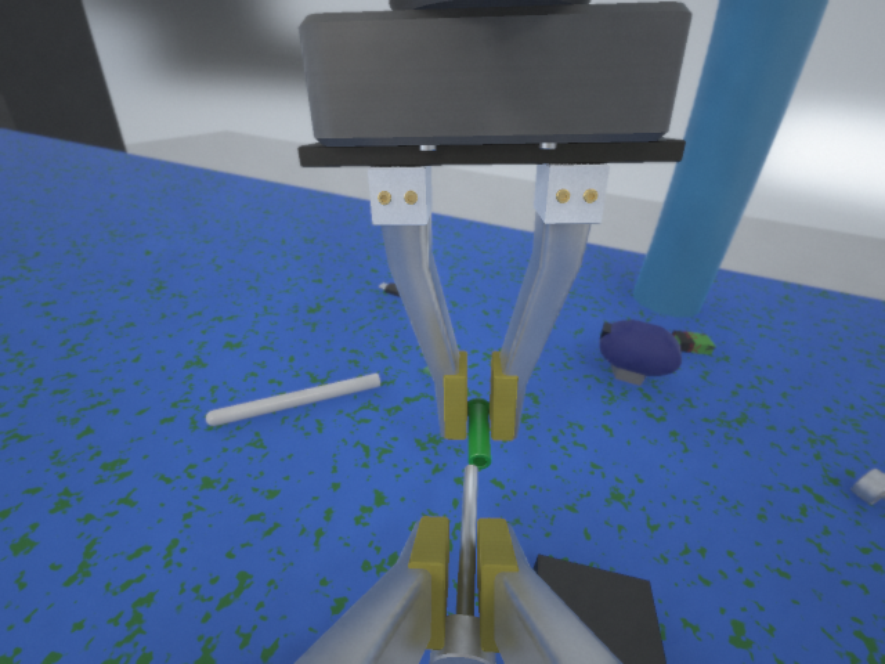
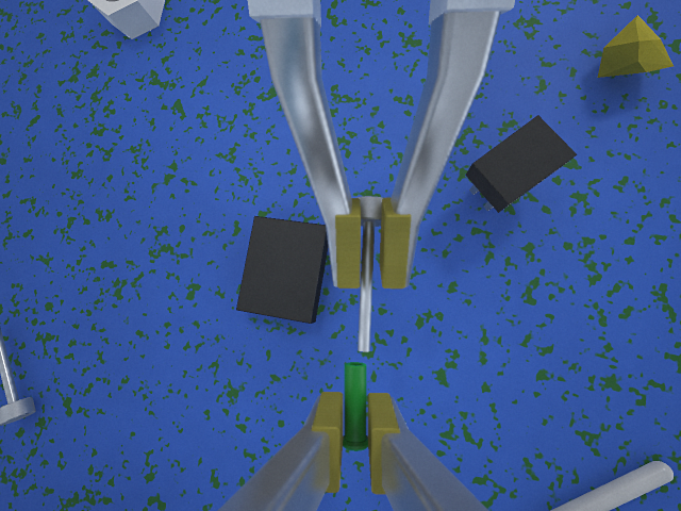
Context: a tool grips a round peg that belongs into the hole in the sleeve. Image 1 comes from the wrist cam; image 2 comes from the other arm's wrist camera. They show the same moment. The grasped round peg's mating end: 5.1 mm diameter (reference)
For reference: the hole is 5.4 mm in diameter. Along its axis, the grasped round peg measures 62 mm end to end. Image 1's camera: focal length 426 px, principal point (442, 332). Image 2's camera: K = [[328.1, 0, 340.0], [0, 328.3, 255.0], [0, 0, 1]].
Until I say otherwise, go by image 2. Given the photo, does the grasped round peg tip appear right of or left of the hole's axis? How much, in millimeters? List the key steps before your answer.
Tip at (363, 350), hole at (355, 363)
Gap along the axis ≈ 5.8 mm
Pushed straight in, it lands at (363, 365)
Its miss has a component of 8.4 px right
Scale that way ≈ 2.45 px/mm
Offset = 8.4 / 2.45 = 3.4 mm
Answer: 3.4 mm right
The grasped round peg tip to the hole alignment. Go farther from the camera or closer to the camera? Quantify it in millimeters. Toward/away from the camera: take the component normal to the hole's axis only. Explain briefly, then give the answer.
Image 2: tip at (363, 350), hole at (355, 363)
Image 1: tip at (471, 469), hole at (479, 462)
Let g be the gap along the axis, d the offset away from image 2's camera, and s the offset to the right in image 2
s ≈ 3.4 mm
In image 2 it looks 5.2 mm out along the axis: 0.98 g + 0.19 d = 5.2
In image 1 it looks 2.5 mm out along the axis: 0.76 g + 0.65 d - 0.04 s = 2.5
Solving: g = 5.8 mm, d = -2.8 mm
Answer: 2.8 mm farther
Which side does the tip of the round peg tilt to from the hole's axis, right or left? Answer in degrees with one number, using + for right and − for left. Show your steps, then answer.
Tip at (363, 350)
50 mm back along its center line: (368, 229)
If it were straight, that would be at (363, 229)
The difference has a component of 5.3 px right
At about 2.35 px/mm, that's 5.3 / 2.35 = 2.3 mm
Its rear end leans asin(2.3 / 50) = 3° that way, so its tip points left
Answer: -3
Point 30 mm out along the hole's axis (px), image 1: (482, 535)
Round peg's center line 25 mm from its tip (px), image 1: (468, 531)
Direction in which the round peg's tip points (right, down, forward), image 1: [0.09, -0.52, 0.85]
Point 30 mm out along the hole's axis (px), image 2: (355, 290)
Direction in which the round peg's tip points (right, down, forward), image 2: [-0.05, 0.99, -0.12]
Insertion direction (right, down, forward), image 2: [-0.01, 0.99, -0.13]
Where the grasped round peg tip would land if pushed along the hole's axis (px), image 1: (471, 457)
